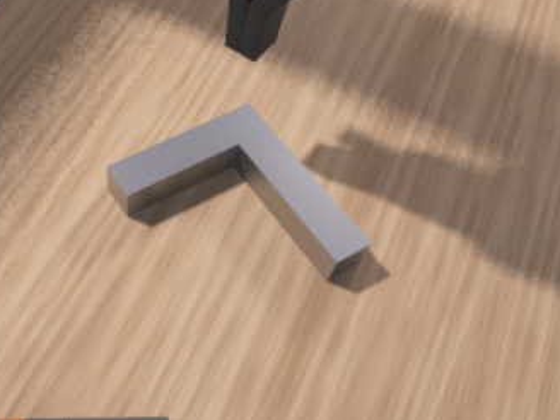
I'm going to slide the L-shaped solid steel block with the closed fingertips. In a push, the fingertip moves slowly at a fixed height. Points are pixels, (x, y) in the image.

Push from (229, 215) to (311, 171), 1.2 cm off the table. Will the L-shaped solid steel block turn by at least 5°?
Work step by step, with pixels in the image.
In the image, it goes mostly right.
The center of mass is at (240, 179).
The push's line passes below the center of mass.
Pushing right, below the center of mass, turns it counterclockwise.
Answer: Yes.
